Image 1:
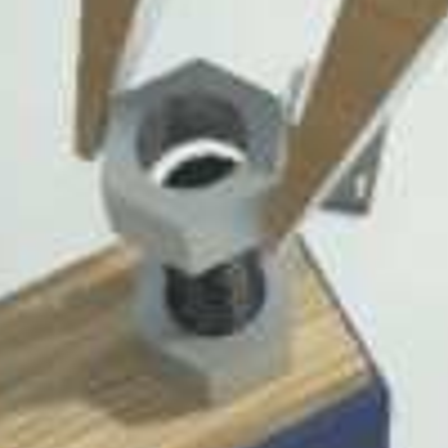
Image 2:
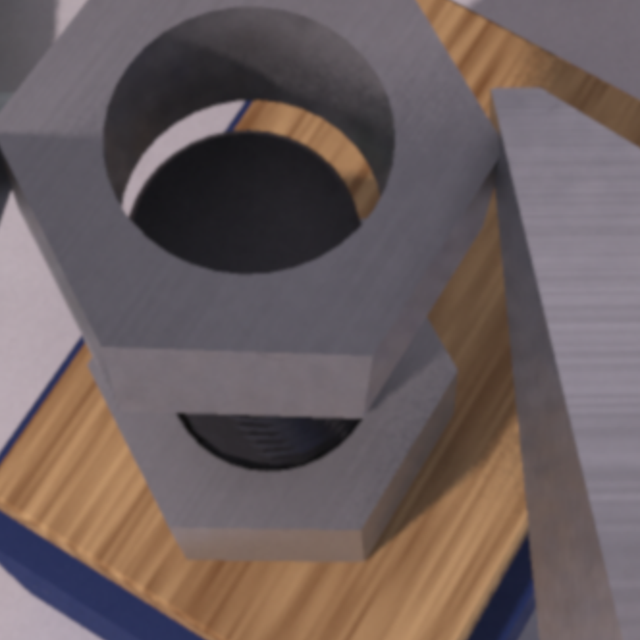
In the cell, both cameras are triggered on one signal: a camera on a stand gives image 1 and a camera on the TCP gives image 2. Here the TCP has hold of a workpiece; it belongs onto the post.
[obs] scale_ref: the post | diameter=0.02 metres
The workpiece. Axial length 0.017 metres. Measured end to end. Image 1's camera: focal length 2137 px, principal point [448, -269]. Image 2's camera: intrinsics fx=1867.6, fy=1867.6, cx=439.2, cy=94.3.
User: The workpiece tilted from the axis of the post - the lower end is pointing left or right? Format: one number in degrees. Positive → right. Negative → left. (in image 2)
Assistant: -3
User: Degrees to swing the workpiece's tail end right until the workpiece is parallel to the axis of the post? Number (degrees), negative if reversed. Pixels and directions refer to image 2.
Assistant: -3
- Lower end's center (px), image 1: [200, 189]
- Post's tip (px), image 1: [207, 195]
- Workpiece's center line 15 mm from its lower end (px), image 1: [192, 146]
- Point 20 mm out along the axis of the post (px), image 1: [202, 141]
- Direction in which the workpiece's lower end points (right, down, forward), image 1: [0.01, 0.68, 0.73]
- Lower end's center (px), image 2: [252, 219]
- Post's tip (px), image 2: [242, 235]
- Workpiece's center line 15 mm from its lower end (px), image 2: [250, 147]
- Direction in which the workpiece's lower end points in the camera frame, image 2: [-0.08, 0.41, 0.91]
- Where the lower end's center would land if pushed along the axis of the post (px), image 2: [254, 230]
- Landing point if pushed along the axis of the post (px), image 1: [201, 195]
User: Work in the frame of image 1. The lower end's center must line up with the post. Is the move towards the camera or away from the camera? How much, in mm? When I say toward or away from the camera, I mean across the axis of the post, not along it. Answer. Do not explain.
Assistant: Towards, 0.3 mm
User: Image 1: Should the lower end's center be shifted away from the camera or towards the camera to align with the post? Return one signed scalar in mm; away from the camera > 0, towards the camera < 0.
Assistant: -0.3
